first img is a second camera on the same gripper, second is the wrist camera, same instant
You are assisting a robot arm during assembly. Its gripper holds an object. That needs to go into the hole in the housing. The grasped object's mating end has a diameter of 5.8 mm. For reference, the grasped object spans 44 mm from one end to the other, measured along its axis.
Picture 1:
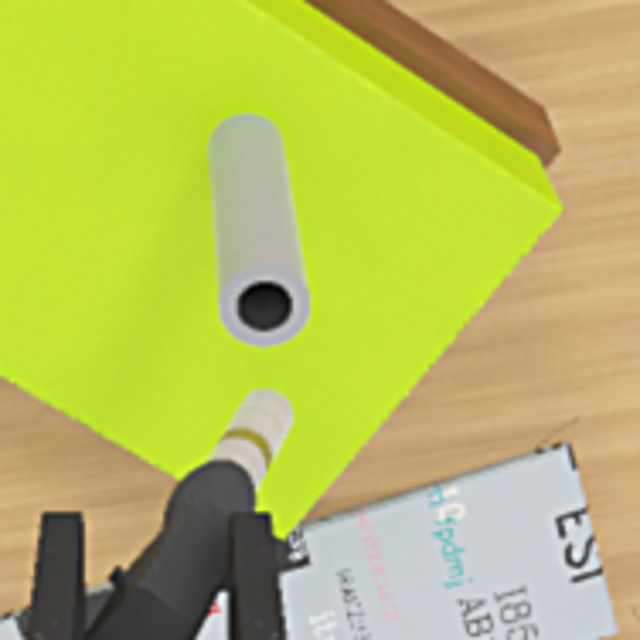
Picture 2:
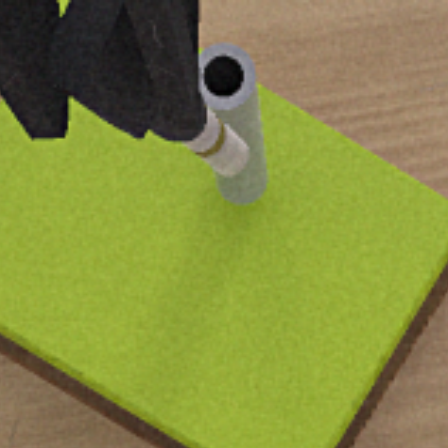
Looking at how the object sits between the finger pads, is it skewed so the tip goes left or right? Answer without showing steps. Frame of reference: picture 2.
Right

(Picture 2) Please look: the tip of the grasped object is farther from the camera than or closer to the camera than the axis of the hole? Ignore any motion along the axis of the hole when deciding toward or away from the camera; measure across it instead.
Closer

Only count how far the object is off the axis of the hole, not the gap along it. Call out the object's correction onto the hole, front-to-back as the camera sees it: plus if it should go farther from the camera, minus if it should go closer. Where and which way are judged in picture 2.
+12.2 mm

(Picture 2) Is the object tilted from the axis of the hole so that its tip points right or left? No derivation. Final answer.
Right

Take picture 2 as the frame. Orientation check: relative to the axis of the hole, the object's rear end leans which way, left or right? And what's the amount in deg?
19° left
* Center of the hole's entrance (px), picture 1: (264, 306)
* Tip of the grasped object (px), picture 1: (268, 410)
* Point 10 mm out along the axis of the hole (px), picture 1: (270, 351)
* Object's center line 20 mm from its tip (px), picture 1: (213, 506)
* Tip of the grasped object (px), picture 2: (232, 157)
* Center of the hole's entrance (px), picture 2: (223, 76)
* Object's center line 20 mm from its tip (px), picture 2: (174, 108)
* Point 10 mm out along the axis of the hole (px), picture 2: (218, 46)
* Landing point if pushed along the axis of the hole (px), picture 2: (232, 159)
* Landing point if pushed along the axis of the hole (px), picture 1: (268, 405)
